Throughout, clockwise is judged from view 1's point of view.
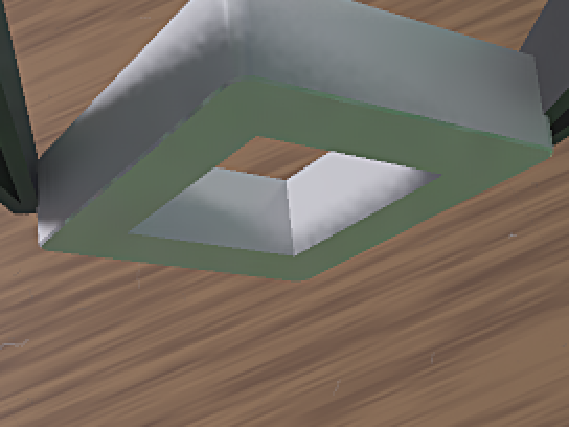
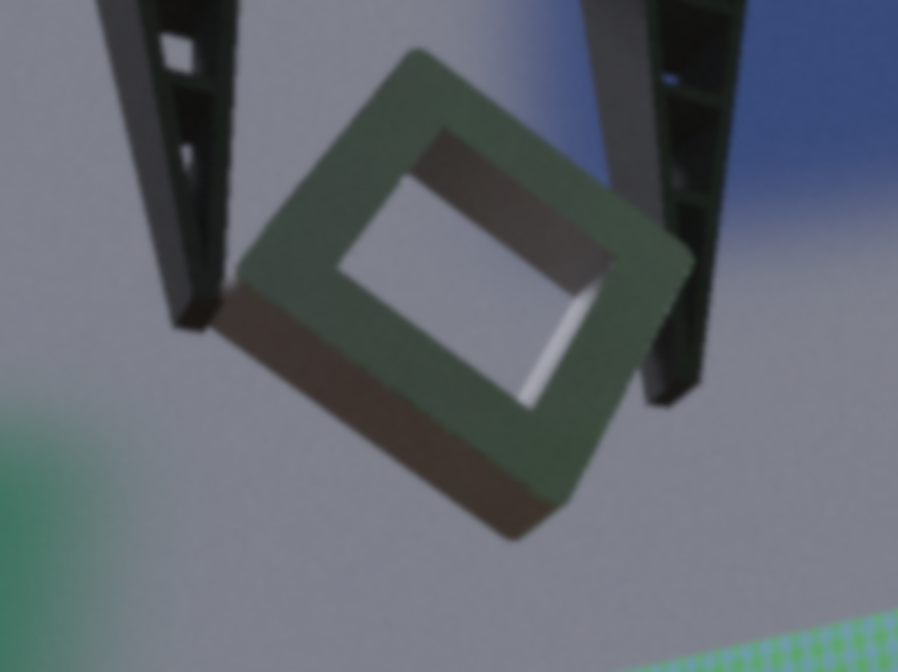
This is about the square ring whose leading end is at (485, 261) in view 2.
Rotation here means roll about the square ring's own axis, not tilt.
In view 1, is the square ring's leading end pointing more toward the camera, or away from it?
Toward
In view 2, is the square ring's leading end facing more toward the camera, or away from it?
Toward
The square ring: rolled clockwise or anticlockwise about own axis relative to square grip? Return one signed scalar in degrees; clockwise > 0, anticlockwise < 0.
31
